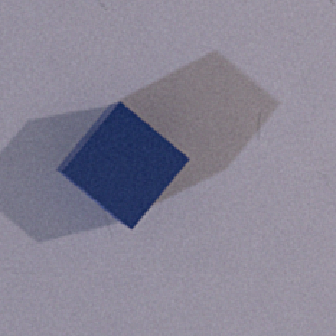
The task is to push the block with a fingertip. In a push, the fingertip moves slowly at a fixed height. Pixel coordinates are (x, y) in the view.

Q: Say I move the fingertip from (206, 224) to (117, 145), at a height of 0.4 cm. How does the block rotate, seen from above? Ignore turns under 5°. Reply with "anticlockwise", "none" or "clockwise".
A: anticlockwise
